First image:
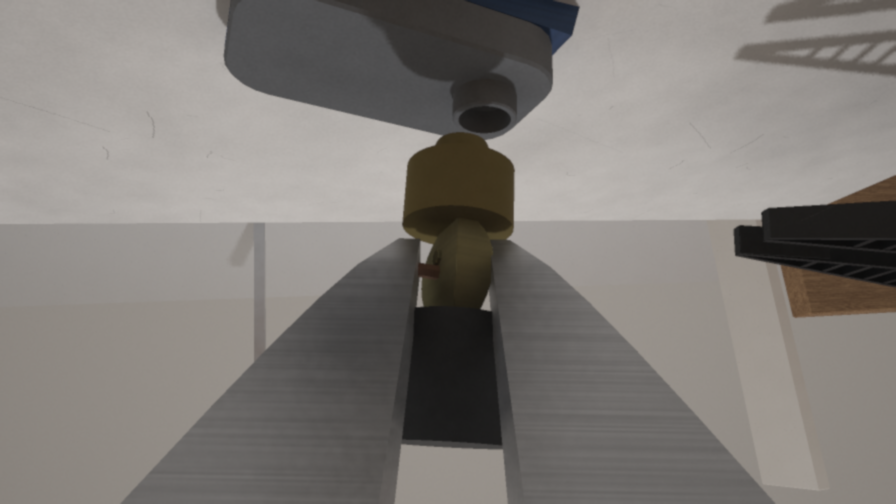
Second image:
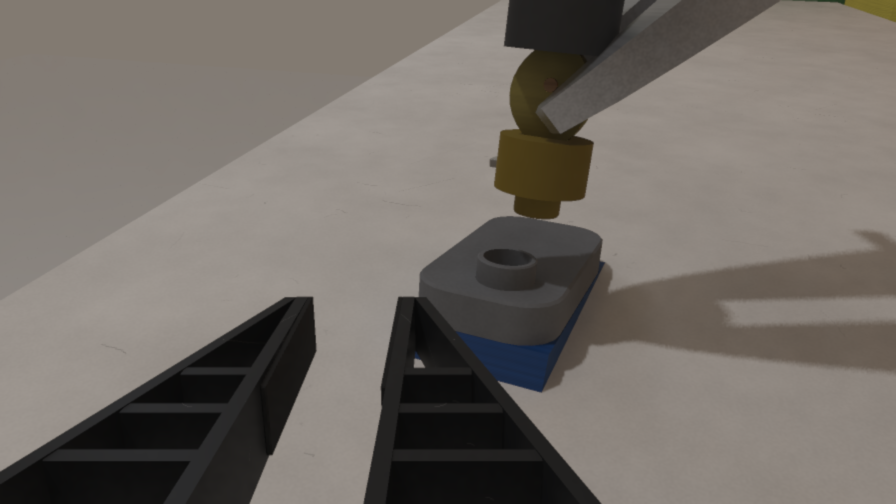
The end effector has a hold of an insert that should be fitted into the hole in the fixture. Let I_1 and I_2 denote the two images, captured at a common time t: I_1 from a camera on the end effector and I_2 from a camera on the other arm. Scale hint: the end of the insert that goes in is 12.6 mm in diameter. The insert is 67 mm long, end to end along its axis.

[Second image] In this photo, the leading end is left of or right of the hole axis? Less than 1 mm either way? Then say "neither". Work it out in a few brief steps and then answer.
Leading end at (535, 213), hole at (507, 257)
Gap along the axis ≈ 11.1 mm
Pushed straight in, it lands at (531, 251)
Its miss has a component of 23.2 px right
Scale that way ≈ 3.67 px/mm
Offset = 23.2 / 3.67 = 6.3 mm
Answer: Right
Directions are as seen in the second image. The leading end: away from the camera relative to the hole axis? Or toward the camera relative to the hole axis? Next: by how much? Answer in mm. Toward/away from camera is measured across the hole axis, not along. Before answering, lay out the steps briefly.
The second image: leading end at (535, 213), hole at (507, 257)
The first image: leading end at (462, 145), hole at (484, 120)
Let g be the gap along the axis, d the offset away from the second image's camera, and s the offset to the right in the second image
s ≈ 6.3 mm
In the second image it looks 12.6 mm out along the axis: 0.94 g + 0.34 d - 0.01 s = 12.6
In the first image it looks -5.3 mm across the axis (right is positive): -0.98 d + 0.21 s = -5.3
Solving: g = 11.0 mm, d = 6.8 mm
Answer: Away, 6.8 mm
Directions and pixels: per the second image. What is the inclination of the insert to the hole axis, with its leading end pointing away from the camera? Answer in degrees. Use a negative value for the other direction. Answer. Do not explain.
-2
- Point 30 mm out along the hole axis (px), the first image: (484, 233)
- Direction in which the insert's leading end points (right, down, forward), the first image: [0.05, -0.94, 0.34]
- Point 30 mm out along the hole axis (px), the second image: (518, 146)
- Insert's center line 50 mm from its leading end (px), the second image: (563, 20)
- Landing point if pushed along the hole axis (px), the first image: (462, 104)
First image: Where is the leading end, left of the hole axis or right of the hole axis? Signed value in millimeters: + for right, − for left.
-5.4
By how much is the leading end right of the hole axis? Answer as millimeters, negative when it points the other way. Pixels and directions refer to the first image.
-5.4
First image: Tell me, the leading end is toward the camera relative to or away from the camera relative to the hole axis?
Toward
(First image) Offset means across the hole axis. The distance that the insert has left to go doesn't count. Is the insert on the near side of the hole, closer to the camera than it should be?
Yes
